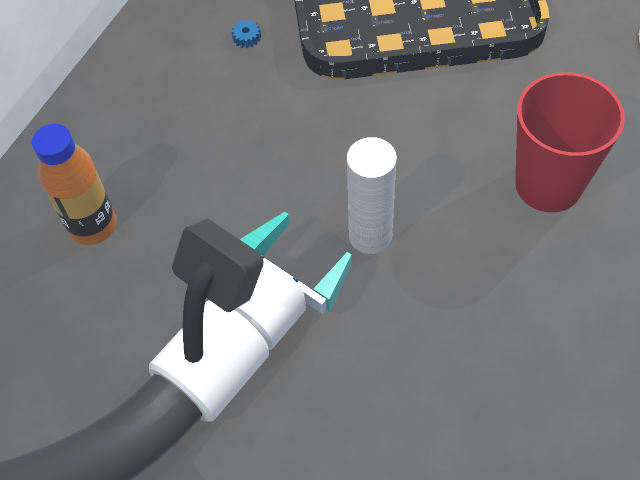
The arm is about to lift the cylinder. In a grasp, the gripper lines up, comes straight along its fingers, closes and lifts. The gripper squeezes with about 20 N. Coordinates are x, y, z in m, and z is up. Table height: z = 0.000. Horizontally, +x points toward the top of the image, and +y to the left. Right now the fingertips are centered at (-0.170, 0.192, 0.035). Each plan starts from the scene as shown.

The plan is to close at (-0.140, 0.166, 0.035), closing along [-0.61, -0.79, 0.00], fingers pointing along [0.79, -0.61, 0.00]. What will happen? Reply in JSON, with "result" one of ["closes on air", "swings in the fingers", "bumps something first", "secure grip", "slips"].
{"result": "bumps something first"}

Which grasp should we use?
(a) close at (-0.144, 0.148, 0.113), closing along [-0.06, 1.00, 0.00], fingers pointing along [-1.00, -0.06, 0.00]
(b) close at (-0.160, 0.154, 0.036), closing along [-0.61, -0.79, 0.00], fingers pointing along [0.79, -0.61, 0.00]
(a)

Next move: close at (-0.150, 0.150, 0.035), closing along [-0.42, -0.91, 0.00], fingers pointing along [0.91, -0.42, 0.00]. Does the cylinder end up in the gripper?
Yes.

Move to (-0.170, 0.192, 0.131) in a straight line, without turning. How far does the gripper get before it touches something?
All the way
